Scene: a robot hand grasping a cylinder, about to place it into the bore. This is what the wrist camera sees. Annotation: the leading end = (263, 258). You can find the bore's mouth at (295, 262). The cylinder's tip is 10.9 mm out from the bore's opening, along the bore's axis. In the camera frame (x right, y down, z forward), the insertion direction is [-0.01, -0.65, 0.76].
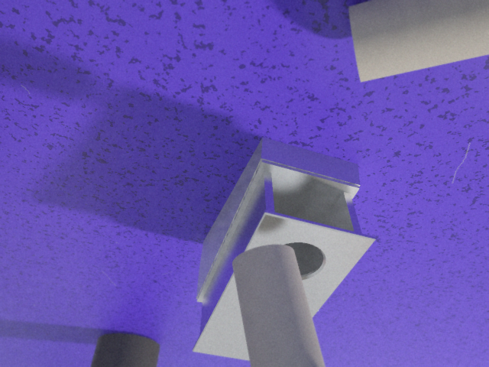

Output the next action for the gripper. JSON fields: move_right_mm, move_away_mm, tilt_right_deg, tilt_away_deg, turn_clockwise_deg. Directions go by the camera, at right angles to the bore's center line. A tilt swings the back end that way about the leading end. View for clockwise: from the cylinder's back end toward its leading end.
{"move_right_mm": 10.3, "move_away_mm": 16.9, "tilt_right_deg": -8, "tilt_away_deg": -17, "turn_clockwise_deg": 0}
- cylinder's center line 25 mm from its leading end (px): (282, 342)
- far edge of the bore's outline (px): (296, 279)
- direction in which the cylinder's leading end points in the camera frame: [-0.18, -0.83, 0.53]
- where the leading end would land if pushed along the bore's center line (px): (262, 232)
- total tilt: 19°
